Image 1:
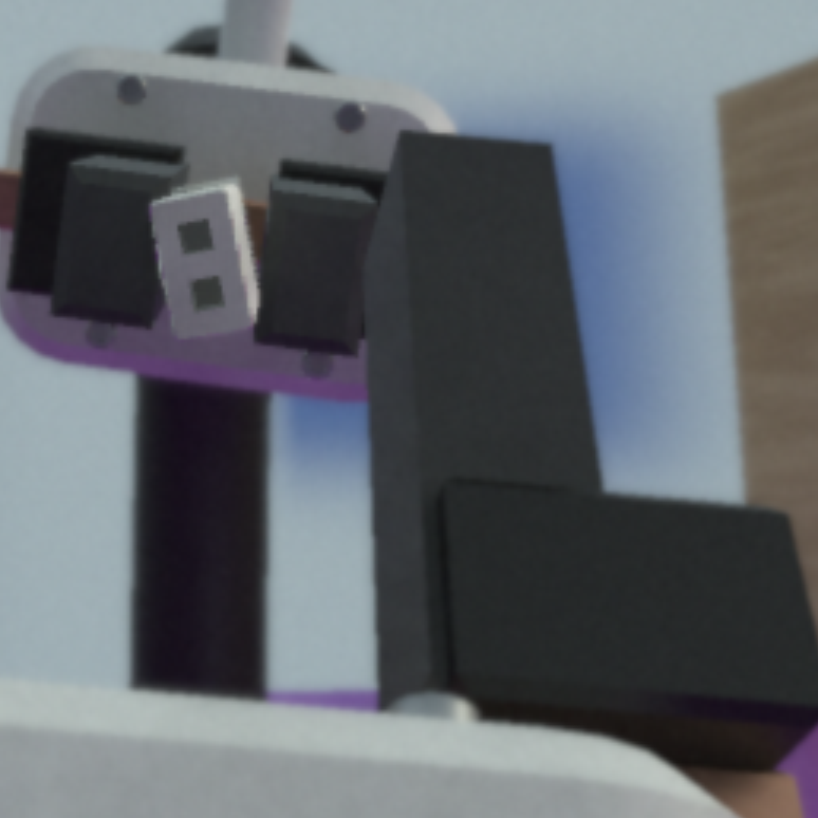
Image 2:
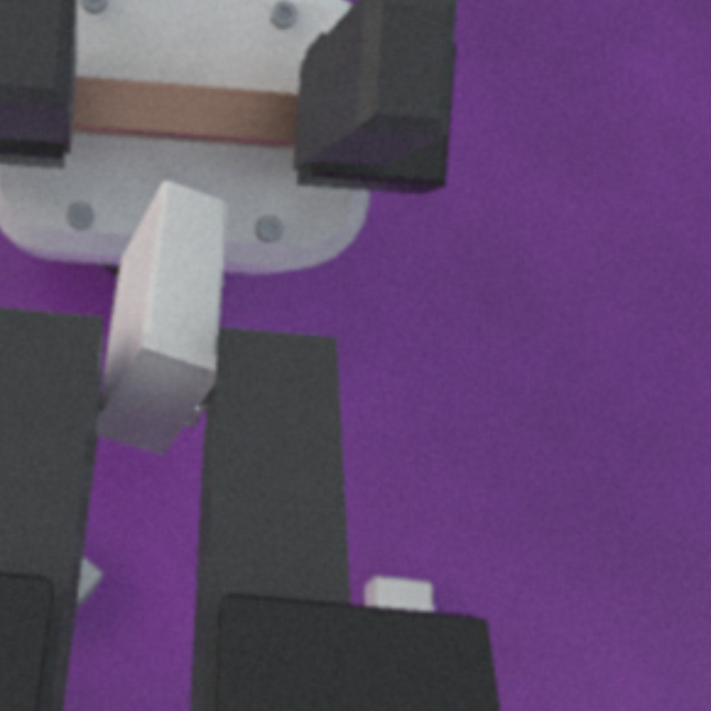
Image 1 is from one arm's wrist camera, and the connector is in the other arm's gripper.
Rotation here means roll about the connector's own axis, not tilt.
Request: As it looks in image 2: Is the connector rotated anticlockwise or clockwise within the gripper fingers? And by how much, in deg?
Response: Clockwise, 18 degrees
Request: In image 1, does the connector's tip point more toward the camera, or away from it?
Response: Toward
